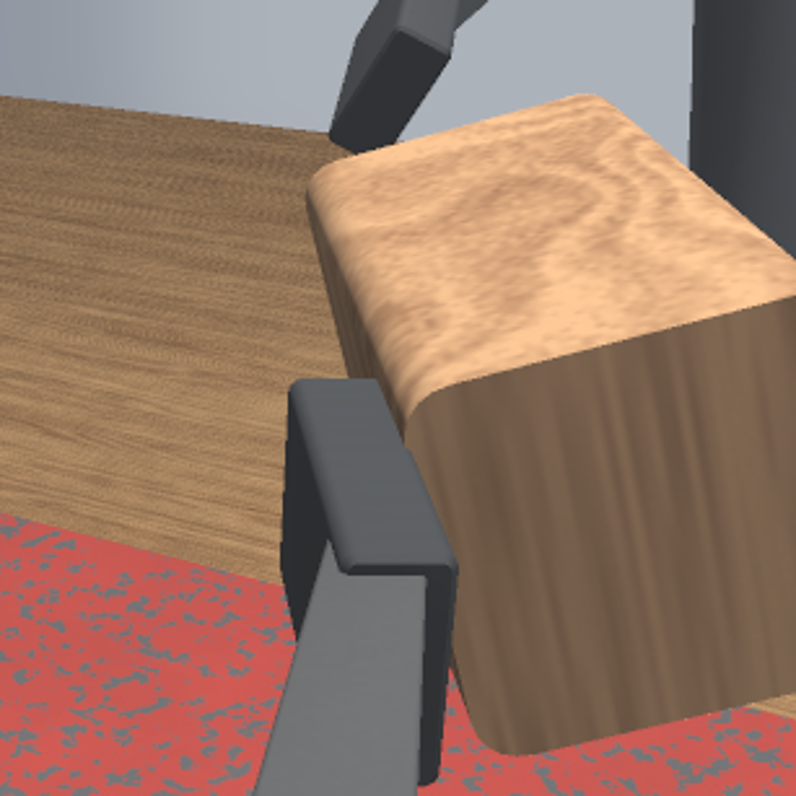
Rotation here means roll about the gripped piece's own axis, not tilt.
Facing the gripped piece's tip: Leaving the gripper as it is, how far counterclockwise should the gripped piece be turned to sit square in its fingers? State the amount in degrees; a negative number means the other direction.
16

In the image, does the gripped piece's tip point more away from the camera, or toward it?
Away

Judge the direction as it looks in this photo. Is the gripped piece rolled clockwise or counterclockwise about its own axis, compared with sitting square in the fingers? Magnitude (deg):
Counterclockwise, 16°

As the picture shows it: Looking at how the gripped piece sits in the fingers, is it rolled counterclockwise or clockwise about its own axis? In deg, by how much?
Counterclockwise, 16°

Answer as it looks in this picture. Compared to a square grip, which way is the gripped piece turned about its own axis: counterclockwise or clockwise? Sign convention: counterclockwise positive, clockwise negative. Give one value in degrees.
16
